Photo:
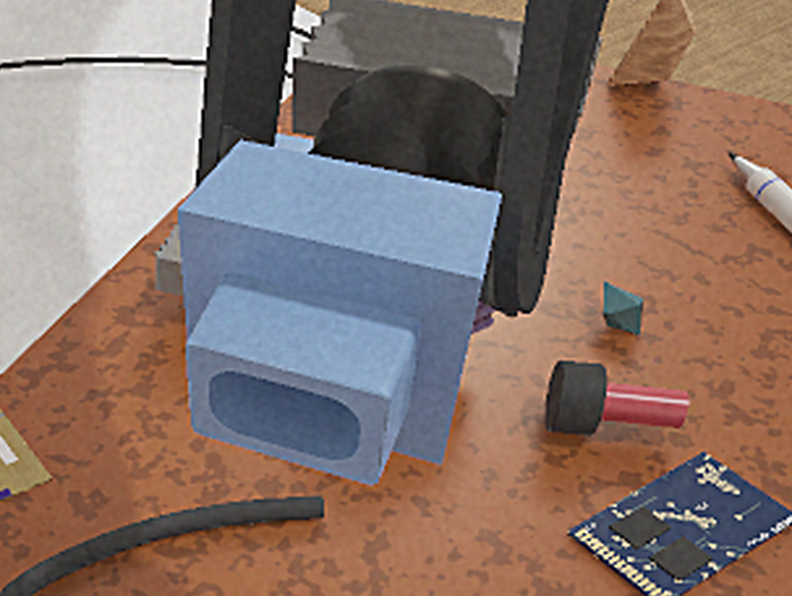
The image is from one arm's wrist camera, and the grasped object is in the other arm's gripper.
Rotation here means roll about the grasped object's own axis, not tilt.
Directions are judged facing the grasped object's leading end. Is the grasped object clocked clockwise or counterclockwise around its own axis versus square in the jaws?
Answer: Clockwise
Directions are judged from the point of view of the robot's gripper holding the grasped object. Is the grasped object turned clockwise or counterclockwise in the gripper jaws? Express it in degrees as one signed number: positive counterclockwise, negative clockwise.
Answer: 15
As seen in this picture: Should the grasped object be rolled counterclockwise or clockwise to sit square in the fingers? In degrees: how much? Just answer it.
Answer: 15° counterclockwise
